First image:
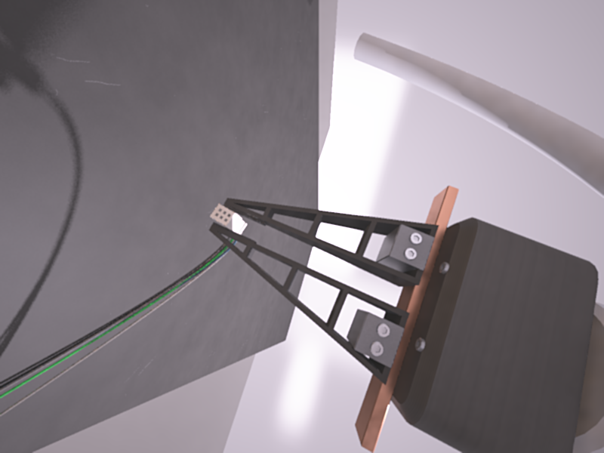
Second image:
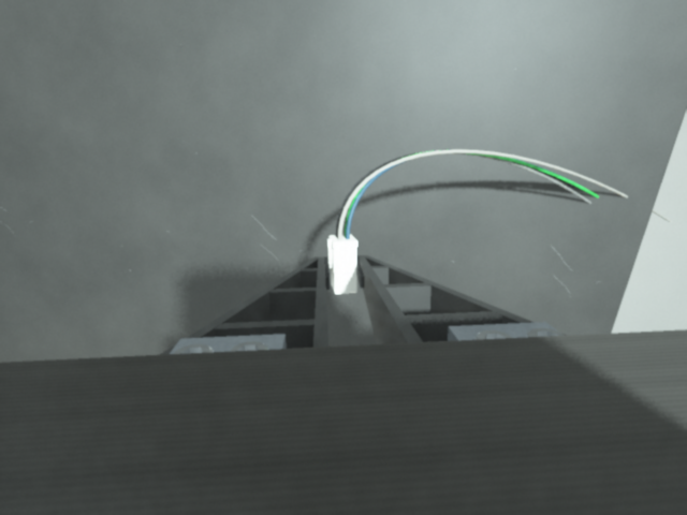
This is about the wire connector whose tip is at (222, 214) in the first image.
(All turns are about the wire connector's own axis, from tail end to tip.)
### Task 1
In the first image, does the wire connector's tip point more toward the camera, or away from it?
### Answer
Toward

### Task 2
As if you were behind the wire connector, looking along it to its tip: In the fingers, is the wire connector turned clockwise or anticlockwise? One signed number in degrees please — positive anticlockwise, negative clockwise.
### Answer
6
